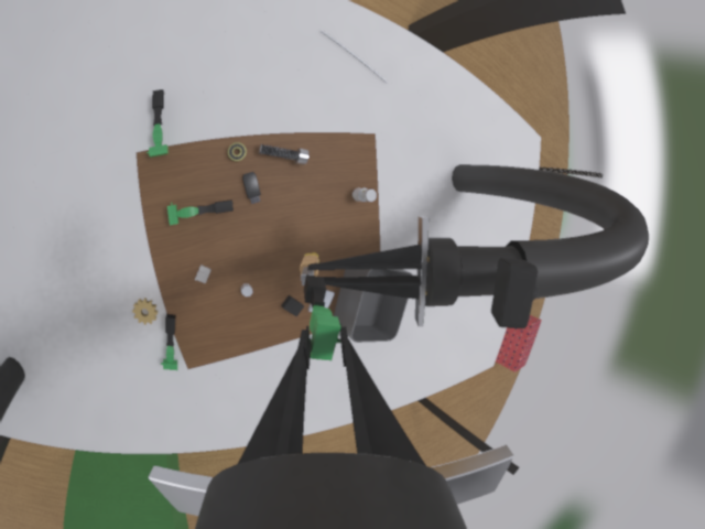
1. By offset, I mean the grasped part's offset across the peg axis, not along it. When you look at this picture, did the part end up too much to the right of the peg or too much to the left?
right
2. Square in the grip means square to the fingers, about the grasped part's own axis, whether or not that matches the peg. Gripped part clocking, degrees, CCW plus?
-17°
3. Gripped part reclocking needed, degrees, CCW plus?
+17°
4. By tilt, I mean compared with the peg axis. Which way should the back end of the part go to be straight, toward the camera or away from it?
Toward the camera, by 4°.
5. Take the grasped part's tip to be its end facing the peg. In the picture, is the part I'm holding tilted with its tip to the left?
Yes
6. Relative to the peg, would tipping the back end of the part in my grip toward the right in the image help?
No
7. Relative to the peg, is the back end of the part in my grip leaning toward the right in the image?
Yes
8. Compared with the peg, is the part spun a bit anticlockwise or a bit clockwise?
clockwise
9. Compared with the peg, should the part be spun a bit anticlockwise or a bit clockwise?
anticlockwise
